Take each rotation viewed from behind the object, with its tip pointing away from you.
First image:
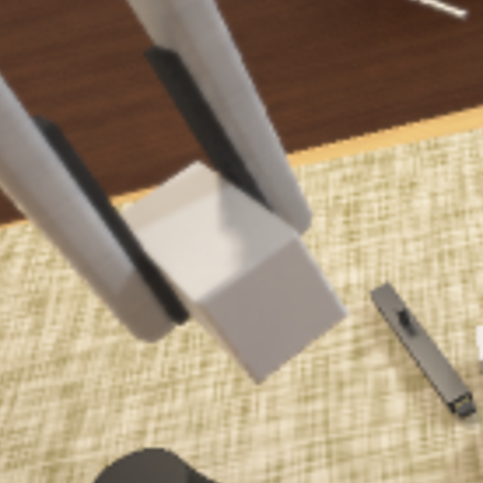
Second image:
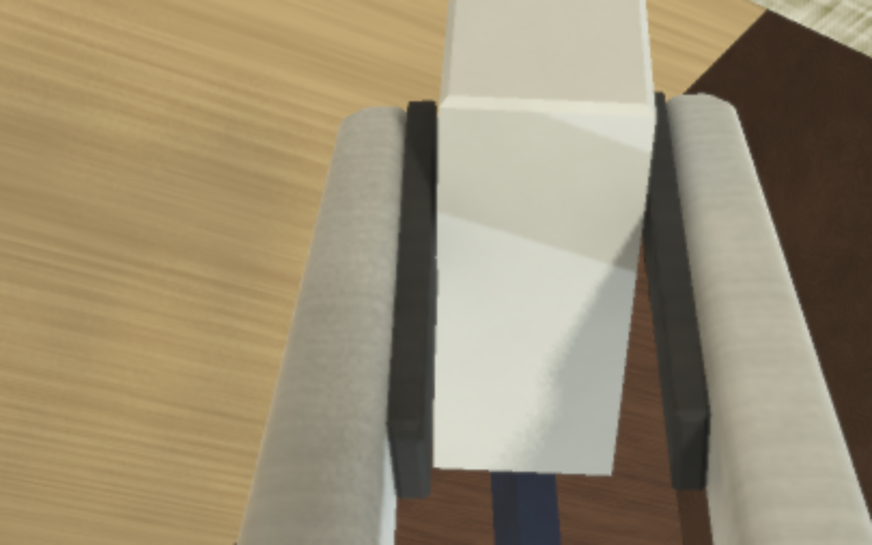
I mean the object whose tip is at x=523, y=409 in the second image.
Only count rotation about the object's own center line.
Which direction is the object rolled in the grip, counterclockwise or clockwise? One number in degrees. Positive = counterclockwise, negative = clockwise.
-2
